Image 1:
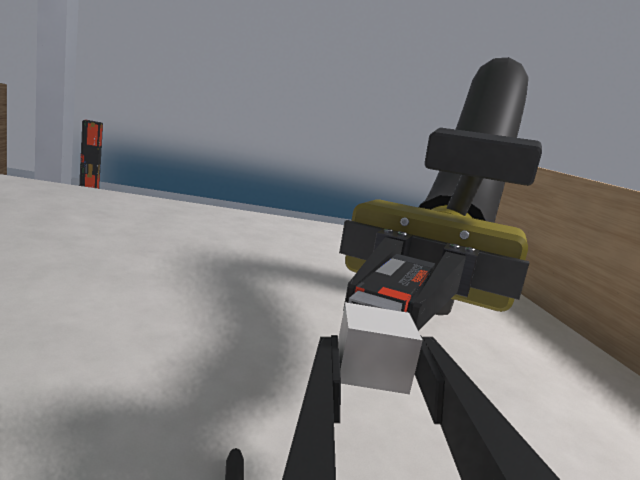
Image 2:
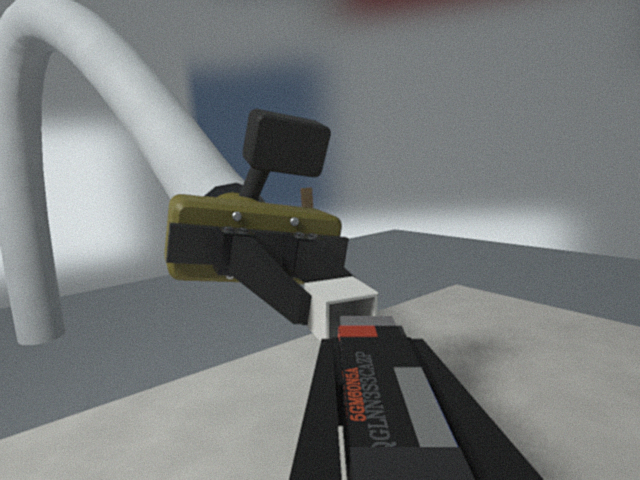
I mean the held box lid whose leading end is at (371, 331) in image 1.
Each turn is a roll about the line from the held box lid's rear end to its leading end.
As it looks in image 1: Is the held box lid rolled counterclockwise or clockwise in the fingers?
clockwise
